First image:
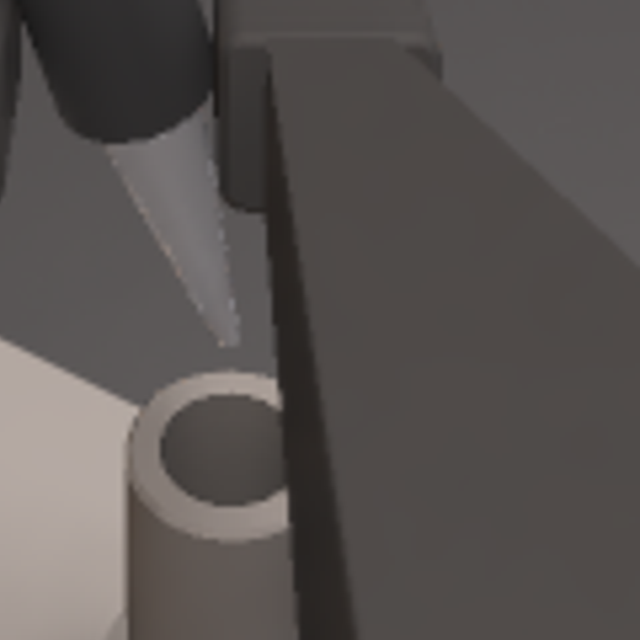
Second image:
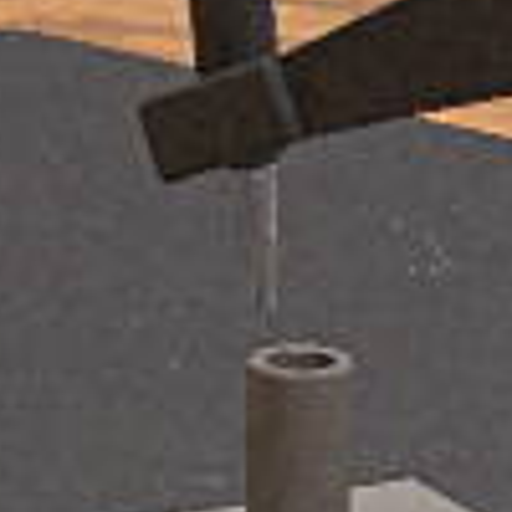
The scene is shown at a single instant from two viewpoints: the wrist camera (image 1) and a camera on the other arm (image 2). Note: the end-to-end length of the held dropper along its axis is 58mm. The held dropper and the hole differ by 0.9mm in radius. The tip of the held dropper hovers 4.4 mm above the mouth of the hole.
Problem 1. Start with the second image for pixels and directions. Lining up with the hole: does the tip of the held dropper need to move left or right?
Right
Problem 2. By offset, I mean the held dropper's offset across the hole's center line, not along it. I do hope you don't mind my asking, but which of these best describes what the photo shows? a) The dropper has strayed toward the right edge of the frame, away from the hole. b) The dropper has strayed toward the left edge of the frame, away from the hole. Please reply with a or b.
b
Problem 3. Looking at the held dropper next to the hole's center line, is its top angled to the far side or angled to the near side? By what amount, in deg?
Near side, 13.0 degrees
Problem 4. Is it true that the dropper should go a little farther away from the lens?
No
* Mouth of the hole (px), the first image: (230, 448)
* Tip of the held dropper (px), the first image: (228, 338)
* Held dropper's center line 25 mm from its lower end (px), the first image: (122, 42)
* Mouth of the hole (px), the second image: (300, 359)
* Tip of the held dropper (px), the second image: (266, 318)
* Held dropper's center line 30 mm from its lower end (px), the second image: (240, 83)
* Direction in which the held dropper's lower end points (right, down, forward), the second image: [0.07, 0.86, 0.51]
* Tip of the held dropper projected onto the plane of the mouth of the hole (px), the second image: (266, 353)
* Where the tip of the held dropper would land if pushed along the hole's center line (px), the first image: (227, 387)
